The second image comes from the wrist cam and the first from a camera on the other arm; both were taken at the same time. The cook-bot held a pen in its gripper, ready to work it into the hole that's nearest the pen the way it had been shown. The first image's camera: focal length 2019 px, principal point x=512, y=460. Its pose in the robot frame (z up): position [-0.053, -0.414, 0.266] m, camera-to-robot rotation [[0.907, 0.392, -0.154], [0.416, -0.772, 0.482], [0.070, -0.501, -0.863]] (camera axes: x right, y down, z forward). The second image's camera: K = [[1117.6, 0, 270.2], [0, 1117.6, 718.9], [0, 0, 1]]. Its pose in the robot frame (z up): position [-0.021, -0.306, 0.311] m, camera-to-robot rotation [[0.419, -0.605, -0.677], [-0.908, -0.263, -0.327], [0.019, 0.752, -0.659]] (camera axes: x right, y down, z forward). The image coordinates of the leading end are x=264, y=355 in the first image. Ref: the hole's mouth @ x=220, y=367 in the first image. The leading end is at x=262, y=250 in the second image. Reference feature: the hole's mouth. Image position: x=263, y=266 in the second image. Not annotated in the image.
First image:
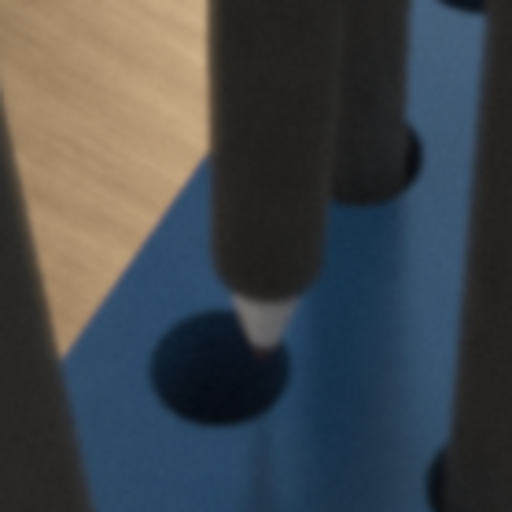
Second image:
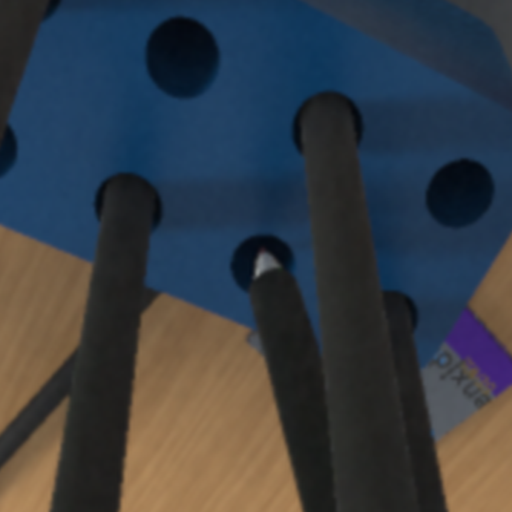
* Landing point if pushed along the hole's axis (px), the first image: x=265, y=367
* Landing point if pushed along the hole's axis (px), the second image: x=262, y=245
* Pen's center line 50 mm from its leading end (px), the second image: x=309, y=415
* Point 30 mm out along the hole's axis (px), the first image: x=194, y=106

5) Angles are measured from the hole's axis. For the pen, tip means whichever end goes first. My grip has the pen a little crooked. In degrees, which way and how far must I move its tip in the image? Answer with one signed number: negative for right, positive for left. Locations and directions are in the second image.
-6°

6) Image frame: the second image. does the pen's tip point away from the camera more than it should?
yes
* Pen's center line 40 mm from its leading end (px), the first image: x=274, y=35
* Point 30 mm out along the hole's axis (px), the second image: x=266, y=367

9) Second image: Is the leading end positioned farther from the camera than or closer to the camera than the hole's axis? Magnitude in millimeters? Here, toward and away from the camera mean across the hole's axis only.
Closer, 3.3 mm

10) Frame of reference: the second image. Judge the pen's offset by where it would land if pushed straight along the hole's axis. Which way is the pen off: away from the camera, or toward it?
toward
